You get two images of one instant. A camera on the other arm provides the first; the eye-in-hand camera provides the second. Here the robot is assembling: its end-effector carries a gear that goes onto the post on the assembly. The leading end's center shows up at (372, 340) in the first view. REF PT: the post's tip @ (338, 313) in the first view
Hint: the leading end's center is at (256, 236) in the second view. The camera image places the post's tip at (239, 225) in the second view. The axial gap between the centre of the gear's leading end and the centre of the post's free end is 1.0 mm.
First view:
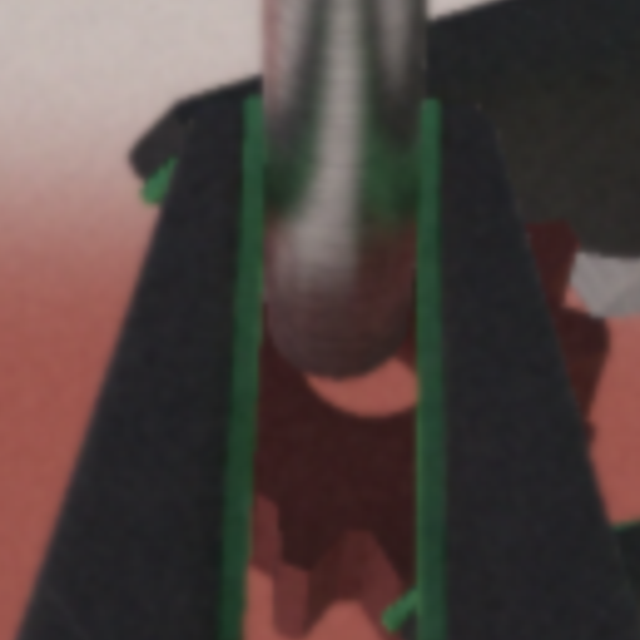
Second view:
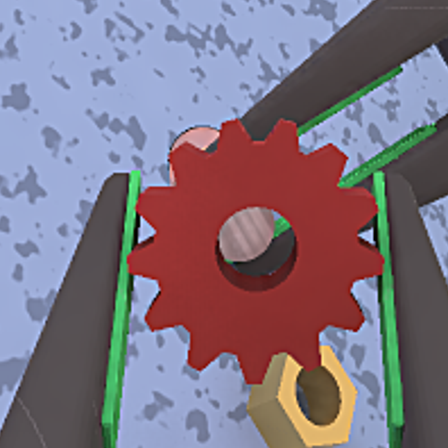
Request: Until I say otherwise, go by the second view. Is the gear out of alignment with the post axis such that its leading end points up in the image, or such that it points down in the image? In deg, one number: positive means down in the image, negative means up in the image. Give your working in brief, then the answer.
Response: Leading end at (256, 236)
10 mm back along its center line: (256, 248)
If it were straight, that would be at (264, 248)
The difference has a component of 0.0 px up in the image
At about 11.56 px/mm, that's 0.0 / 11.56 = 0.0 mm
Its rear end leans asin(0.0 / 10) = 0° that way
Final answer: 0

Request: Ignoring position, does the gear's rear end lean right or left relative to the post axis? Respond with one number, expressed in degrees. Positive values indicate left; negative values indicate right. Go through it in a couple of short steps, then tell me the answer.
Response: Leading end at (256, 236)
10 mm back along its center line: (256, 248)
If it were straight, that would be at (264, 248)
The difference has a component of 7.9 px left
At about 11.21 px/mm, that's 7.9 / 11.21 = 0.7 mm
Its rear end leans asin(0.7 / 10) = 4° that way, so its leading end points right
Final answer: 4

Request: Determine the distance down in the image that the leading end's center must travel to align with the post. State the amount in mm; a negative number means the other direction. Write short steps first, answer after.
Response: Leading end at (256, 236), post at (239, 225)
Gap along the axis ≈ 1.0 mm
Pushed straight on, it lands at (256, 235)
Its miss has a component of 10.5 px down in the image
Scale that way ≈ 10.58 px/mm
Offset = 10.5 / 10.58 = 1.0 mm
Final answer: -1.0

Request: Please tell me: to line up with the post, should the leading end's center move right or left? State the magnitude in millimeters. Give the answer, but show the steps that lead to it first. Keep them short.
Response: Leading end at (256, 236), post at (239, 225)
Gap along the axis ≈ 1.0 mm
Pushed straight on, it lands at (256, 235)
Its miss has a component of 16.3 px right
Scale that way ≈ 10.28 px/mm
Offset = 16.3 / 10.28 = 1.6 mm
Final answer: left, 1.6 mm
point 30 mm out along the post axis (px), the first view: (333, 557)
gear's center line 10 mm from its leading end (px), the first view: (362, 416)
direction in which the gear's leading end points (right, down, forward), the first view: [0.07, -0.60, -0.80]
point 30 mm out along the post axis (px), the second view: (262, 264)
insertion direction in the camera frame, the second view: [-0.12, 0.14, 0.98]
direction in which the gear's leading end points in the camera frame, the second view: [-0.05, 0.14, 0.99]
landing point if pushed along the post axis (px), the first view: (373, 331)
